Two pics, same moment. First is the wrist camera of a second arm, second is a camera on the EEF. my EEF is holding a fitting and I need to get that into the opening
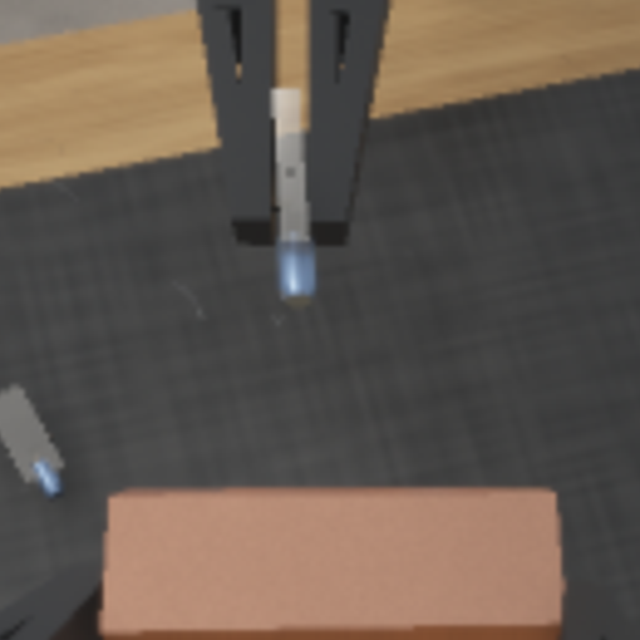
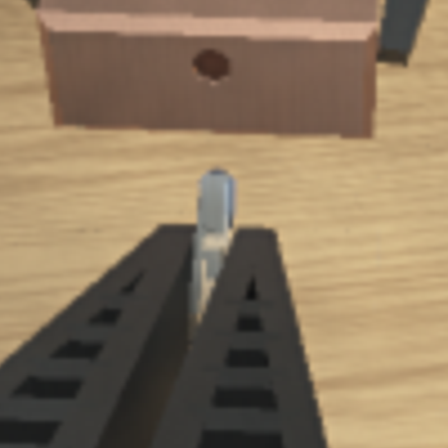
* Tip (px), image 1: (298, 300)
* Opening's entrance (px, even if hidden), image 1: (332, 509)
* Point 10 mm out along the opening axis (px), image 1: (331, 425)
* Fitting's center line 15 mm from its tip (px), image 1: (292, 190)
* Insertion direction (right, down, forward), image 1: [0.06, 0.90, -0.43]
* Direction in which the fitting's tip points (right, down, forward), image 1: [0.12, 0.90, -0.42]
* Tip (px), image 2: (218, 178)
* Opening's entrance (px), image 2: (211, 65)
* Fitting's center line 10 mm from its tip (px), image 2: (213, 236)
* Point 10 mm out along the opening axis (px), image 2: (203, 112)
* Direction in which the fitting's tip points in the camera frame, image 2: [-0.03, -0.67, 0.74]
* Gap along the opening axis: 24.7 mm
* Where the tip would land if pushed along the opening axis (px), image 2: (237, 55)
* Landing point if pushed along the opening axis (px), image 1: (298, 501)

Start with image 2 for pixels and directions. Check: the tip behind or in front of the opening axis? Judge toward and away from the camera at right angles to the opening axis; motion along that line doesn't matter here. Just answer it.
In front

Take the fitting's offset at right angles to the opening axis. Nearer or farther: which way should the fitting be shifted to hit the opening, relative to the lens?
Farther

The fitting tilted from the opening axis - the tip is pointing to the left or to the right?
Left

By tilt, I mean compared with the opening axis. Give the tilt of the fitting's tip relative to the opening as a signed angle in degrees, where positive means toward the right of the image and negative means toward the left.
-3°
